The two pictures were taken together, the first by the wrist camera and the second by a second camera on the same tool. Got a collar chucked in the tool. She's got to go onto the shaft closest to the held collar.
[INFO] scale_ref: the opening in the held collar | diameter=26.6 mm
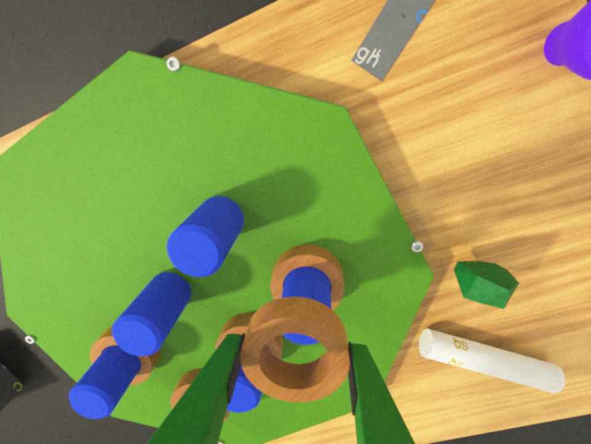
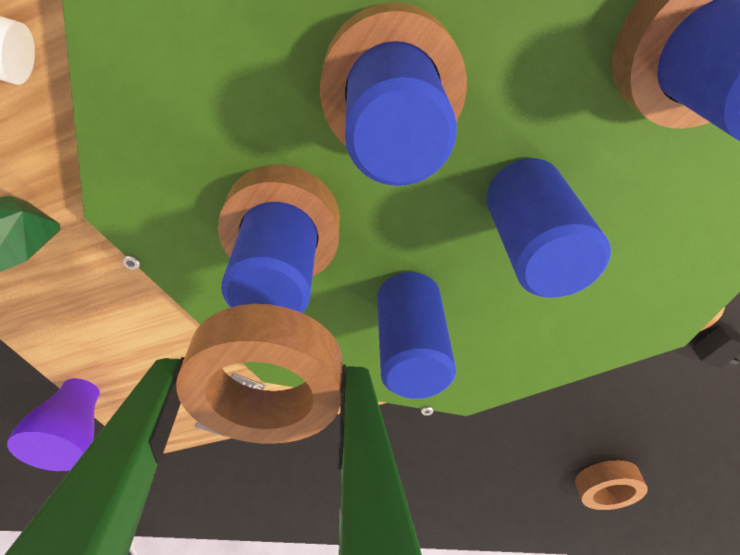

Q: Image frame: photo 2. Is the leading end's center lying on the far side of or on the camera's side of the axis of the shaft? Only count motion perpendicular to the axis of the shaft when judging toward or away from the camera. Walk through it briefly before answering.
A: Photo 2: leading end at (267, 359), shaft at (264, 297)
Photo 1: leading end at (296, 338), shaft at (304, 325)
Let g be the gap along the axis, d the offset away from photo 2's camera, and s the offset to the right in photo 2
s ≈ 4.2 mm
In photo 2 it looks 16.1 mm out along the axis: 0.67 g + 0.74 d - 0.02 s = 16.1
In photo 1 it looks 5.1 mm out along the axis: 0.63 g - 0.76 d - 0.15 s = 5.1
Solving: g = 17.0 mm, d = 6.5 mm
So: far side
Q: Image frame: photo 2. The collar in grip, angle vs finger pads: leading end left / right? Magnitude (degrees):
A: 0°
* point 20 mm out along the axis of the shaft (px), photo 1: (302, 358)
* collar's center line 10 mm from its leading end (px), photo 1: (294, 357)
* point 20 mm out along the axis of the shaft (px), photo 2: (253, 349)
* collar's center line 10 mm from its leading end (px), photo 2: (261, 389)
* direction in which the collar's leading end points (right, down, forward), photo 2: [0.00, -0.63, 0.78]
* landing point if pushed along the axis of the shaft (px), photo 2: (275, 316)
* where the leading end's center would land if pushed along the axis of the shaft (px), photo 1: (299, 312)
